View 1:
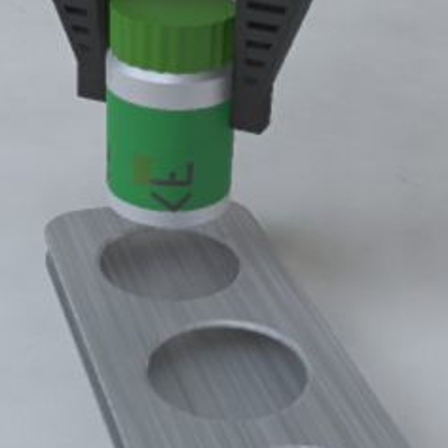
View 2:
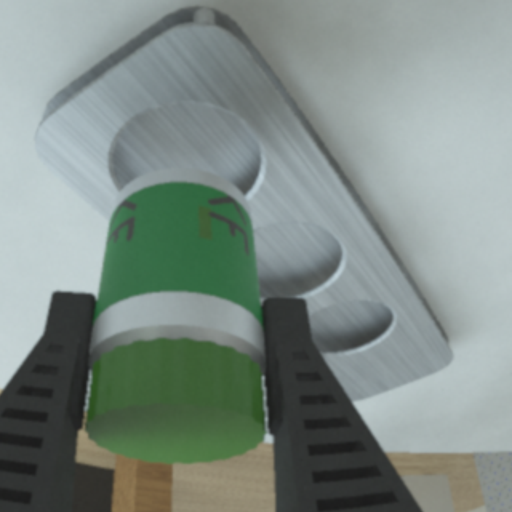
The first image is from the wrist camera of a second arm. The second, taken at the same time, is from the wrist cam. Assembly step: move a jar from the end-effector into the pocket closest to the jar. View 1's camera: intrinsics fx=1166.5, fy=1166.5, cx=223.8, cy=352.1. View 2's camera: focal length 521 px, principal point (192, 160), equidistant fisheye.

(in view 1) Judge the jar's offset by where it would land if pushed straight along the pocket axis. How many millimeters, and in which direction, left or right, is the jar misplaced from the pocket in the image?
1.0 mm, left
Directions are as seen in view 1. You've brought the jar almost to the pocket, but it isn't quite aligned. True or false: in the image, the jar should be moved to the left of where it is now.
False
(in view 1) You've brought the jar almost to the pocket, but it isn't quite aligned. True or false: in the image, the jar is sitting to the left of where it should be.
True
